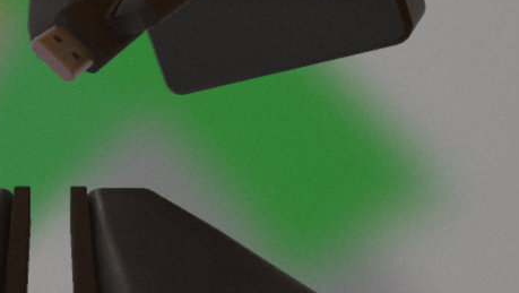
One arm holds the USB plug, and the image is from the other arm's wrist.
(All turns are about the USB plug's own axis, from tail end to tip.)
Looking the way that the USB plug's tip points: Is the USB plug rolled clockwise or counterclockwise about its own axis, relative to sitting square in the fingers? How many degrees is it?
Clockwise, 28 degrees

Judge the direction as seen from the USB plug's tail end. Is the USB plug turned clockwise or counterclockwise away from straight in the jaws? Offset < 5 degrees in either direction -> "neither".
Clockwise
